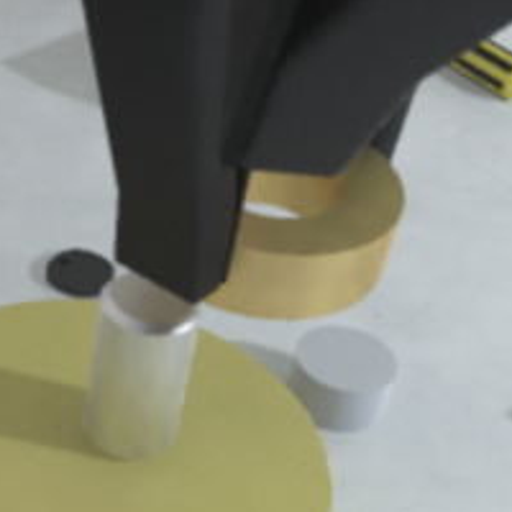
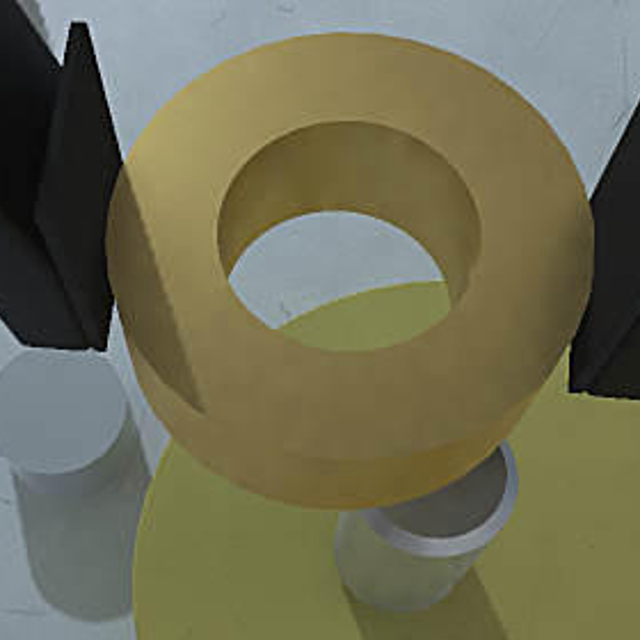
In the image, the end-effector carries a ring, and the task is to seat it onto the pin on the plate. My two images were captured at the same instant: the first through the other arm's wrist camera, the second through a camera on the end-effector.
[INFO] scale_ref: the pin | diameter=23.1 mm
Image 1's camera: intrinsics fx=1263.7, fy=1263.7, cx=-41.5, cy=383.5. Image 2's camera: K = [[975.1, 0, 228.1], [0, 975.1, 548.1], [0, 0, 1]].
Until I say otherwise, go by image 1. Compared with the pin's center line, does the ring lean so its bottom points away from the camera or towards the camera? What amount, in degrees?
away, 1.1°

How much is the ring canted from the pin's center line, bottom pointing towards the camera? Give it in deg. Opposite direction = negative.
-1.1

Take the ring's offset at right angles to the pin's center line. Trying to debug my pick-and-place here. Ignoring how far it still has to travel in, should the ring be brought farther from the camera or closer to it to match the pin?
Closer

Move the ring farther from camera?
No
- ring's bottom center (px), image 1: (259, 241)
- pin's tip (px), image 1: (152, 296)
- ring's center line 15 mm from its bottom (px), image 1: (273, 184)
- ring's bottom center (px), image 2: (336, 310)
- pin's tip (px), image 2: (436, 471)
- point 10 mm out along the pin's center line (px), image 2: (449, 445)
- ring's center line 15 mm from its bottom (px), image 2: (346, 242)
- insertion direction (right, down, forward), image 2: [0.04, 0.26, 0.97]
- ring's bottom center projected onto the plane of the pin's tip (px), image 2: (329, 363)
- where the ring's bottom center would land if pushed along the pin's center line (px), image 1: (246, 295)

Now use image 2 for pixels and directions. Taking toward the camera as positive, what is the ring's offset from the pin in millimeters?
-11.7 mm

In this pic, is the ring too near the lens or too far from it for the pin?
Too far
